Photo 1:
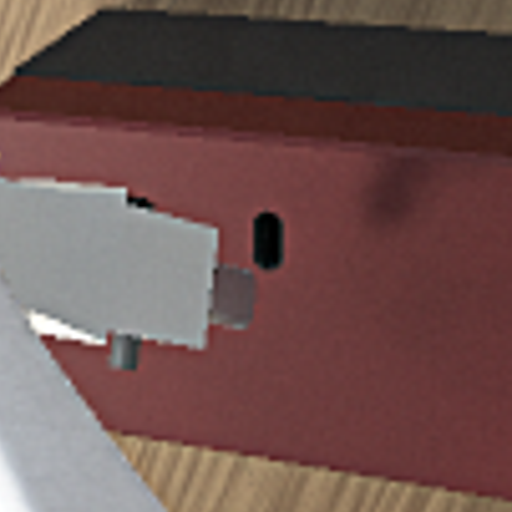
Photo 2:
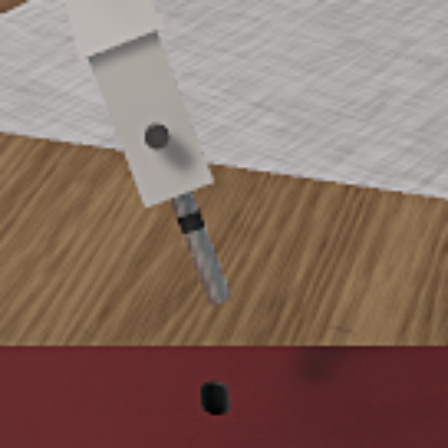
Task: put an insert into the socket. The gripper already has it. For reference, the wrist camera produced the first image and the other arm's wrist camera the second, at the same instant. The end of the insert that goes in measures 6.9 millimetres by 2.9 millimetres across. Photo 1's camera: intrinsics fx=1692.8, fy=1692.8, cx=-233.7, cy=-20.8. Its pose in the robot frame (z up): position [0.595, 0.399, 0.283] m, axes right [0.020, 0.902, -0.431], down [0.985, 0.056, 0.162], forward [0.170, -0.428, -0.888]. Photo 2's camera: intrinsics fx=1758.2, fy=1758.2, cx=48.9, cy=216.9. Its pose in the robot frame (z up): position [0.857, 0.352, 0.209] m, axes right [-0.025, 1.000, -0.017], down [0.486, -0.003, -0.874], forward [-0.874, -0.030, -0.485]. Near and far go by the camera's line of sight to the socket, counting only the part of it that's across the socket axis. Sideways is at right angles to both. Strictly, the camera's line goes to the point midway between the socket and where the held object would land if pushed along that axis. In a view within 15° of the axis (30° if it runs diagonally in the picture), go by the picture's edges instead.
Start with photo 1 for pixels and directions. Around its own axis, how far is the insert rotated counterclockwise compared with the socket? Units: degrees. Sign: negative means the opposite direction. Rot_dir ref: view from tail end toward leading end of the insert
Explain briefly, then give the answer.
Across its leading end, its midline runs from (240, 329) to (247, 270)
Matched to the socket, that would run from (239, 328) to (249, 270)
So it's rolled about 2° counterclockwise
So: +2
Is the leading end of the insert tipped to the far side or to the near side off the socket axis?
far side
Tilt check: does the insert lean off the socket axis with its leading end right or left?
right
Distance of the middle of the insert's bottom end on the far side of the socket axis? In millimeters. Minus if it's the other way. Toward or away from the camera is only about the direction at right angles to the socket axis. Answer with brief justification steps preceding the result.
Photo 1: leading end at (244, 299), socket at (268, 241)
Photo 2: leading end at (220, 298), socket at (215, 397)
Let g be the gap along the axis, d the offset away from photo 1's camera, and s the offset to the right in photo 1
s ≈ 0.8 mm
In photo 1 it looks 7.2 mm out along the axis: 0.34 g + 0.94 d = 7.2
In photo 2 it looks 12.6 mm out along the axis: 0.82 g - 0.54 d - 0.2 s = 12.6
Solving: g = 16.6 mm, d = 1.6 mm
So: +1.6
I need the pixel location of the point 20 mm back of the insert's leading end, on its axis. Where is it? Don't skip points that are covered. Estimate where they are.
(149, 277)
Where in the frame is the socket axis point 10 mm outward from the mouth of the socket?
(254, 266)
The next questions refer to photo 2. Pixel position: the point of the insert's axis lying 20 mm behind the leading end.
(164, 151)
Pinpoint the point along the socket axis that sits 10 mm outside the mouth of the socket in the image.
(217, 334)
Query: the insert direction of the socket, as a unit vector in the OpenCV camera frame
[0.02, 0.87, 0.49]
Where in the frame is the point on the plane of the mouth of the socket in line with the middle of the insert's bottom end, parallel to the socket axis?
(216, 405)
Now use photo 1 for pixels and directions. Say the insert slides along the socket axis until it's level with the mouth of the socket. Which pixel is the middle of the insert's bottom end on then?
(268, 255)
